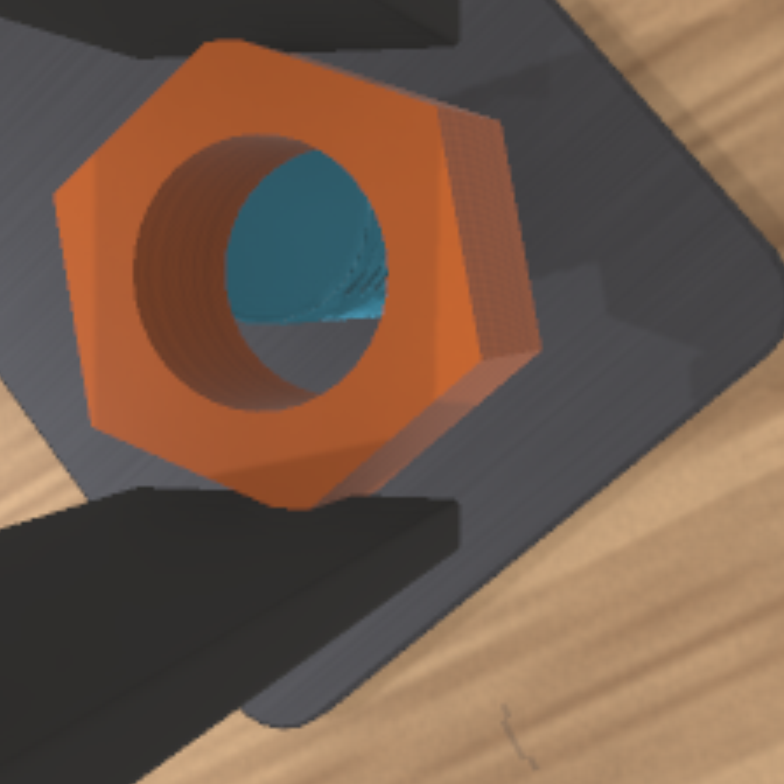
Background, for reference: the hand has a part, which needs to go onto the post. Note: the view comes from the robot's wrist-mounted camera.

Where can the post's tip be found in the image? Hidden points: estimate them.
(260, 209)
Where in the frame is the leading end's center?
(338, 271)
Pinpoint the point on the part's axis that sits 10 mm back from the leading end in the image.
(279, 272)
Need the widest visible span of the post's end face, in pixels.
212
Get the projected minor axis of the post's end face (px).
193
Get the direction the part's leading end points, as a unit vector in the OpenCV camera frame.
[0.40, -0.01, 0.92]
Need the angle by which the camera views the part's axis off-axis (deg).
21.1
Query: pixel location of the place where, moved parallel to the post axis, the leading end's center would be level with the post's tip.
(339, 271)
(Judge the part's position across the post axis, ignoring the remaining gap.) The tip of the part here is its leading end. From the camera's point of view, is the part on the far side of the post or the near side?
The near side
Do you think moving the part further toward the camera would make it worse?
Yes
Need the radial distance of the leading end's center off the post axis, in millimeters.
7
